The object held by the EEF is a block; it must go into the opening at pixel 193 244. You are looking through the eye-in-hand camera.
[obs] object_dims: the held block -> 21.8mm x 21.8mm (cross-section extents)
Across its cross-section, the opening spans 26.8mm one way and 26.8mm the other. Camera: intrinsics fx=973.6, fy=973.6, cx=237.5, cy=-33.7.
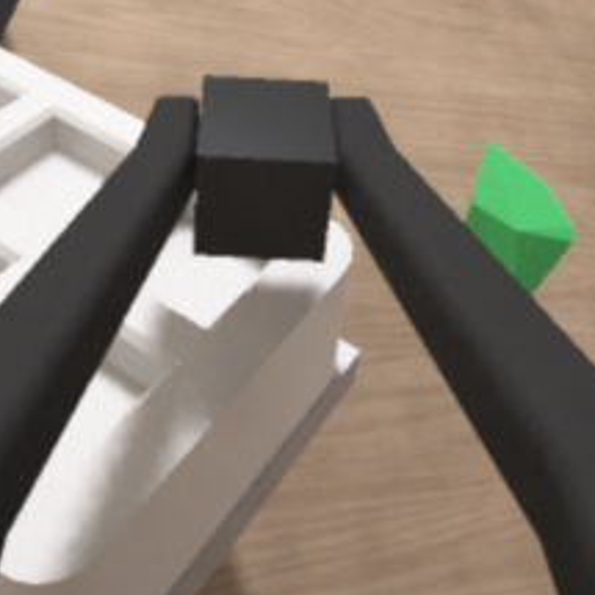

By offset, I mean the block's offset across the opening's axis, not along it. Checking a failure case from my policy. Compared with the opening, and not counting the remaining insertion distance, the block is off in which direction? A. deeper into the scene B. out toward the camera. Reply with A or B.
B

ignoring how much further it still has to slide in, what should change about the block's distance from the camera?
make it farther

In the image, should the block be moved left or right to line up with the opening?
Left

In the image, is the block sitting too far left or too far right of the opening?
Right

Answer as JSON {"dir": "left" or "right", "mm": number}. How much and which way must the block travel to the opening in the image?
{"dir": "left", "mm": 11.4}

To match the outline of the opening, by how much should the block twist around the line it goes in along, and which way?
Clockwise, 35°.

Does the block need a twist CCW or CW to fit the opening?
It needs a 35° twist CW.

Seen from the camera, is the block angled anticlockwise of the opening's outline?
Yes
